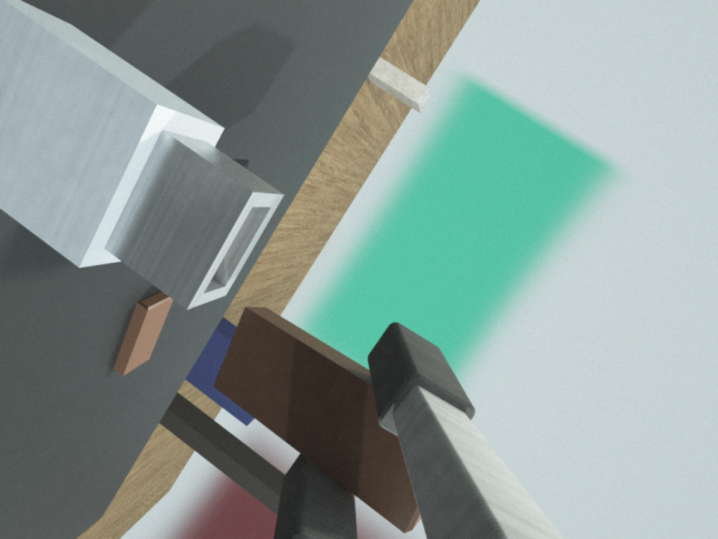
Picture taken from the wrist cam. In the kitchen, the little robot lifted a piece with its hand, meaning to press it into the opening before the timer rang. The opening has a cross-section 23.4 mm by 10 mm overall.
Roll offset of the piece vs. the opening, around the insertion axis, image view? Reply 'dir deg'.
cw 4

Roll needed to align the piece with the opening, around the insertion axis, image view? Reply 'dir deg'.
ccw 4

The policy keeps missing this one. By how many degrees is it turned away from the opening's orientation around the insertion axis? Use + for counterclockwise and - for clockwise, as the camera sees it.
-4°

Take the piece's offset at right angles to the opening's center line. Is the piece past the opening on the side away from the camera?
Yes

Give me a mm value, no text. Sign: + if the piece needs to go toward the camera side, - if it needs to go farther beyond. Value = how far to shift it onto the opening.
9.2

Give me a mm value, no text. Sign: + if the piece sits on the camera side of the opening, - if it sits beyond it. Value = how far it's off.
-9.2

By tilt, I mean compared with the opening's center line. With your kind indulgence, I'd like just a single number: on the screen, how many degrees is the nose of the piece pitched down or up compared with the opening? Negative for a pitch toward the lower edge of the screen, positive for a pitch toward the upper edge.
-3°

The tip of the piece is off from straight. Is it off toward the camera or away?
away

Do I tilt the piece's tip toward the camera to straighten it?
Yes.

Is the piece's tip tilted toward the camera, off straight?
No.

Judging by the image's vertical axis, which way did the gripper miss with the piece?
Down

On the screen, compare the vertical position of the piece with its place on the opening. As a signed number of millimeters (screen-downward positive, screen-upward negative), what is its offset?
+17.9 mm
